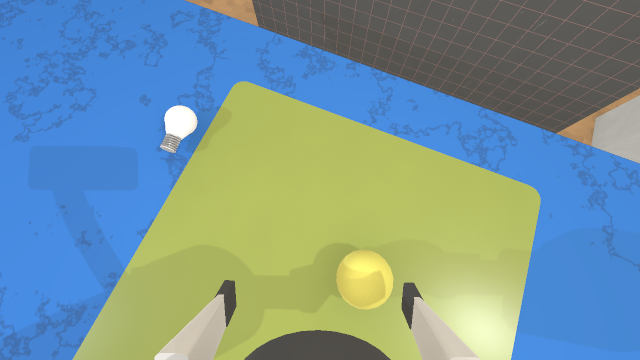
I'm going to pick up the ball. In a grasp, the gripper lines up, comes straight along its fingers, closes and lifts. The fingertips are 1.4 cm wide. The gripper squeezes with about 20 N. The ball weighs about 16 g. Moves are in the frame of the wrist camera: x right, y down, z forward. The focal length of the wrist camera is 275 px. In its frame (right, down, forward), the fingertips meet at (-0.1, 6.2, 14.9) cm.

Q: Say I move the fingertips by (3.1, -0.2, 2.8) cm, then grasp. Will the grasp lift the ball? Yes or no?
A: Yes

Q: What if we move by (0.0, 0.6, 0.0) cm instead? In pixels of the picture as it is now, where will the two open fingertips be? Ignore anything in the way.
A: (235, 305) and (401, 307)

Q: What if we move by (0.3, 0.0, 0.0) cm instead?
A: (241, 293) and (407, 295)
